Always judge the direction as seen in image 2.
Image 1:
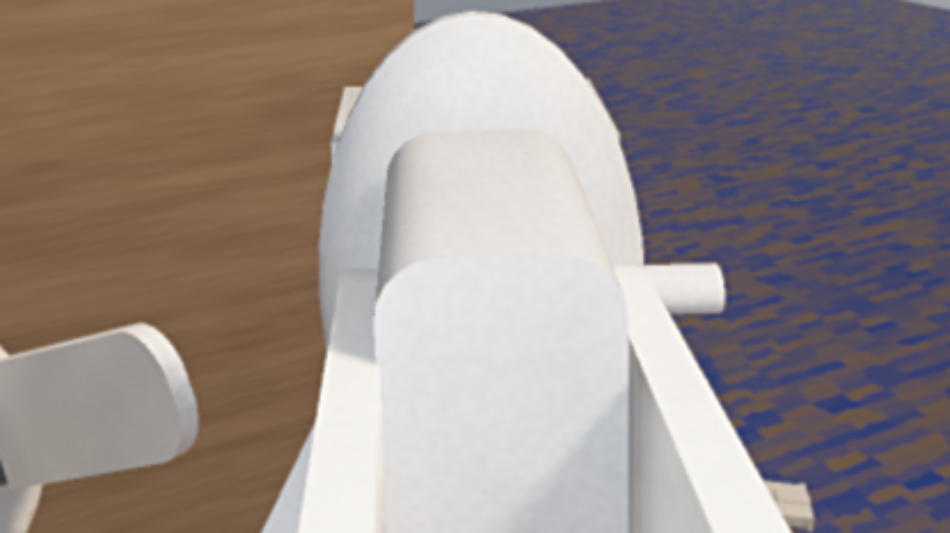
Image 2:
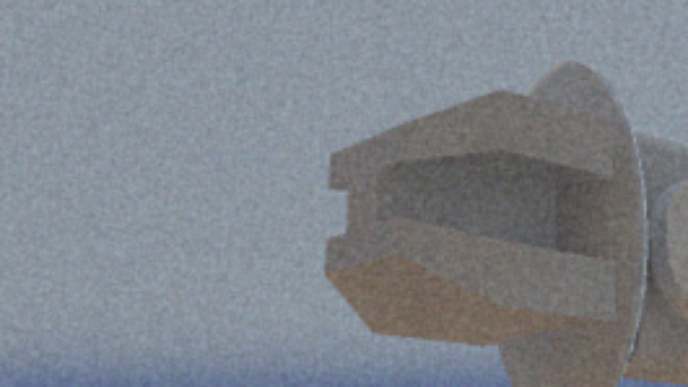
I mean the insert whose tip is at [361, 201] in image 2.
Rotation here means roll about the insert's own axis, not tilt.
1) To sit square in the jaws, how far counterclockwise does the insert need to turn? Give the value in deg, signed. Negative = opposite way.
+2
